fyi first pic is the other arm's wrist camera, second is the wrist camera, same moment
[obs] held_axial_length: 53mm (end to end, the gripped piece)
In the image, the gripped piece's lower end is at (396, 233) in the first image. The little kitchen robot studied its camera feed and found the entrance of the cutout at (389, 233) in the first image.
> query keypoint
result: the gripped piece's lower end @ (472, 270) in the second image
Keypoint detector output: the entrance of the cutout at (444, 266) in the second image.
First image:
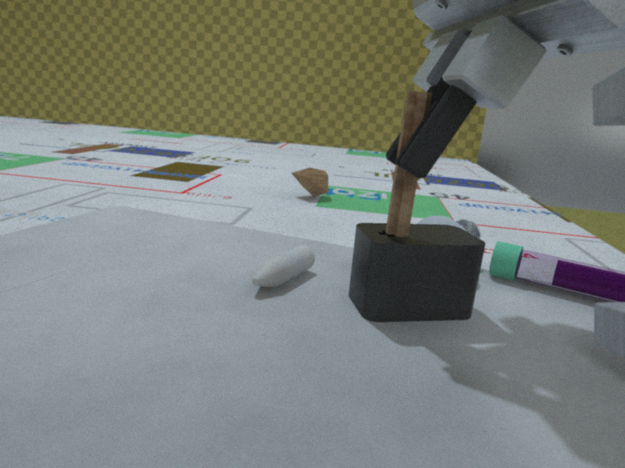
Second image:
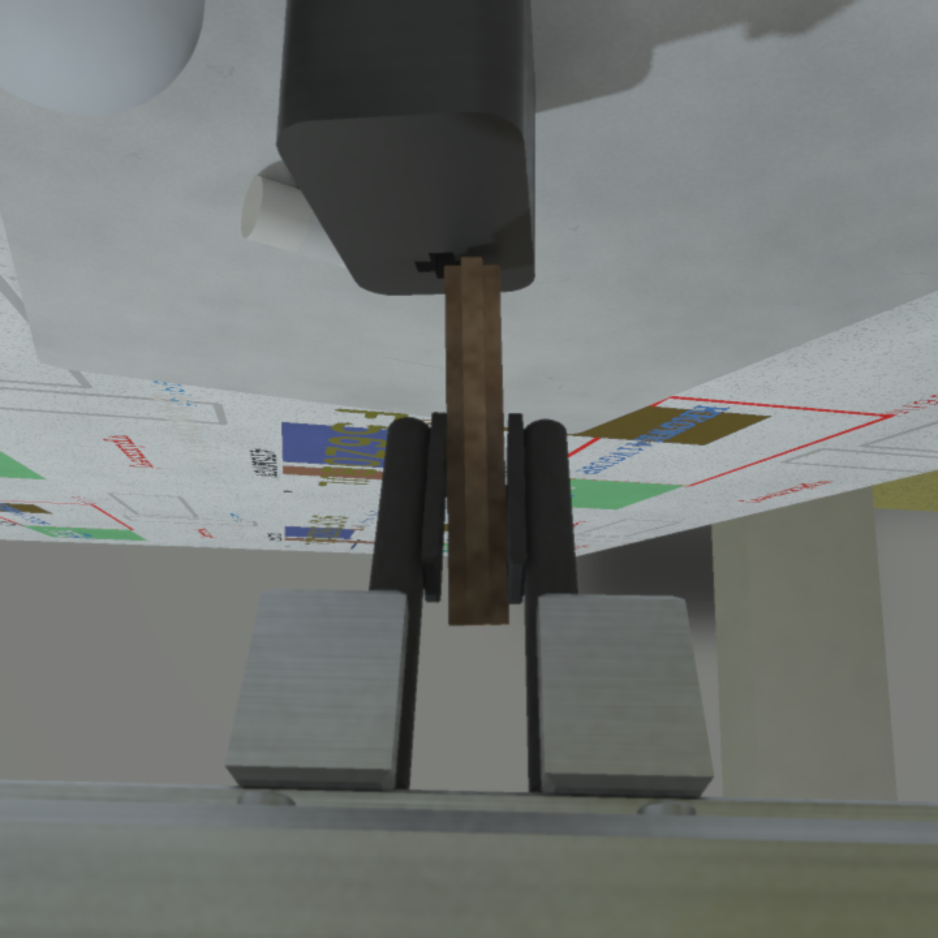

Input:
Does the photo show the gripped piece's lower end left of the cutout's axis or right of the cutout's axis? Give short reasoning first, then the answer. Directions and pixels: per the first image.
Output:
Tip at (396, 233), cutout at (389, 233)
Gap along the axis ≈ 1.4 mm
Pushed straight in, it lands at (396, 236)
Its miss has a component of 7.5 px right
Scale that way ≈ 2.59 px/mm
Offset = 7.5 / 2.59 = 2.9 mm
=> right

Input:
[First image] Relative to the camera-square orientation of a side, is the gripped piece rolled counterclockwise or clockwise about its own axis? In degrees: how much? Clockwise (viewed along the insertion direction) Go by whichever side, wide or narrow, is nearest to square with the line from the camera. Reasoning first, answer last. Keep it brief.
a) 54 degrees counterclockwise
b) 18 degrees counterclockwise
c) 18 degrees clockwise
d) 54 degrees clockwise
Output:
Across its tip, its midline runs from (386, 232) to (407, 233)
Square to the camera, that would run from (386, 231) to (407, 235)
So it's rolled about 18° counterclockwise
=> b

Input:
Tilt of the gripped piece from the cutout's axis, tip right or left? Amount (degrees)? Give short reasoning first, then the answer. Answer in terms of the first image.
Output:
Tip at (396, 233)
50 mm back along its center line: (418, 99)
If it were straight, that would be at (415, 99)
The difference has a component of 2.9 px right
At about 2.87 px/mm, that's 2.9 / 2.87 = 1.0 mm
Its back end leans asin(1.0 / 50) = 1° that way, so its tip points left
=> left, 1 degree

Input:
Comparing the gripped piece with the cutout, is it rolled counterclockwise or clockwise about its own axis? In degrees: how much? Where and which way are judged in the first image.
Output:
clockwise, 6 degrees

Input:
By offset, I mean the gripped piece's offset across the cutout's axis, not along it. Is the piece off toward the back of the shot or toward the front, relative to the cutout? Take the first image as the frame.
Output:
Toward the front

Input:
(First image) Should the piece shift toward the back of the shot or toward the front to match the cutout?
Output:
Toward the back

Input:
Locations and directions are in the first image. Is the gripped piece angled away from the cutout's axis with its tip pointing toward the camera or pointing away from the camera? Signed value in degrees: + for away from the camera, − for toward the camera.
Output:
2

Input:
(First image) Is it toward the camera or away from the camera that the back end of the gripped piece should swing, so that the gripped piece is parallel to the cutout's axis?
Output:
away
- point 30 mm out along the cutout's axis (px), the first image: (399, 157)
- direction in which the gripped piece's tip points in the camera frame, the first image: [-0.09, 0.94, 0.31]
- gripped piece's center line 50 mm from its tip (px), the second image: (478, 605)
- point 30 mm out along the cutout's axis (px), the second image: (440, 456)
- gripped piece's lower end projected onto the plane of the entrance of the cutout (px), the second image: (472, 261)
